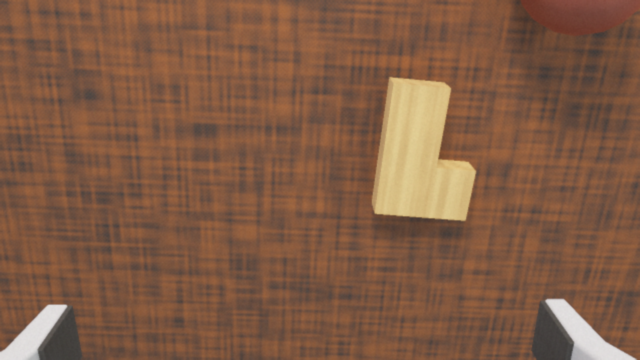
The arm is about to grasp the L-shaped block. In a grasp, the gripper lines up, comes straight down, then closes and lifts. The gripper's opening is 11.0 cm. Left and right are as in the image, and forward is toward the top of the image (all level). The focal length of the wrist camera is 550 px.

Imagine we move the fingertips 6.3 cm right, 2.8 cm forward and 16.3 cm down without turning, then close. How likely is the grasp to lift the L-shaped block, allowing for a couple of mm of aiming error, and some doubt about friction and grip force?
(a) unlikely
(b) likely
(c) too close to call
c
